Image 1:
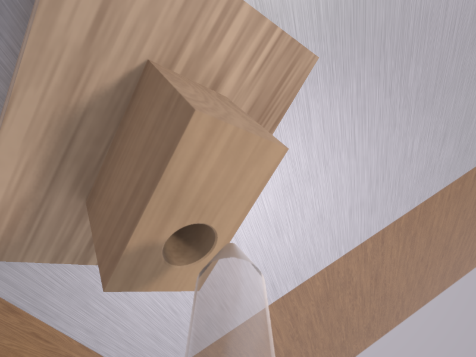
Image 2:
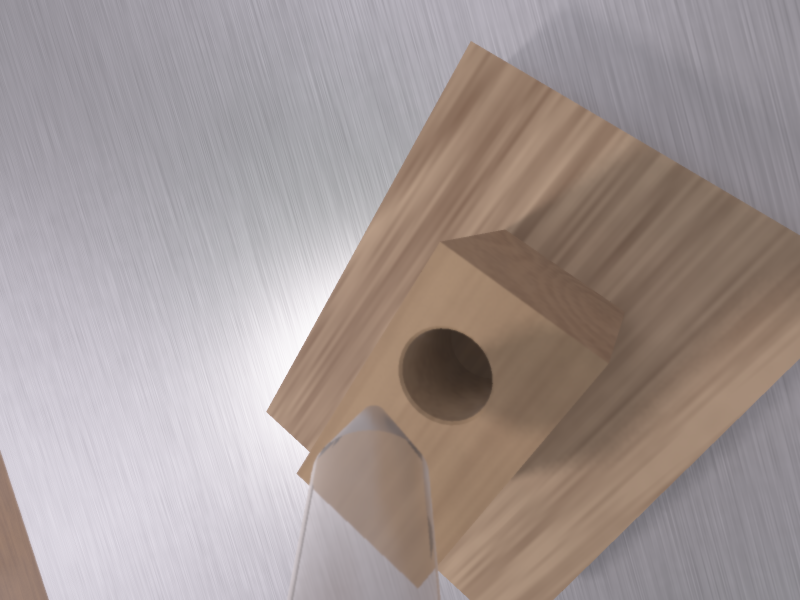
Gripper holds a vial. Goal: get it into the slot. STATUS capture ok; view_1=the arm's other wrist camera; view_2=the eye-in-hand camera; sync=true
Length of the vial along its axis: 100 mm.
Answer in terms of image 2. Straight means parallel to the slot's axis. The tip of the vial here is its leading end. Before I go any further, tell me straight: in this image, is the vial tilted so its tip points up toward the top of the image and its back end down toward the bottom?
Yes
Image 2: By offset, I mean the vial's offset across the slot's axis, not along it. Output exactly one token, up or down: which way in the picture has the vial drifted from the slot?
down
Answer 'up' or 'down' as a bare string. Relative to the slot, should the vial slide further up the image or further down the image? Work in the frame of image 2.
up
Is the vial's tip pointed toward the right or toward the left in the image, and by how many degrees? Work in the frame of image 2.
Toward the left, 25°
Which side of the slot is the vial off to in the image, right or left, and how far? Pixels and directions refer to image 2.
Left, 14.6 mm
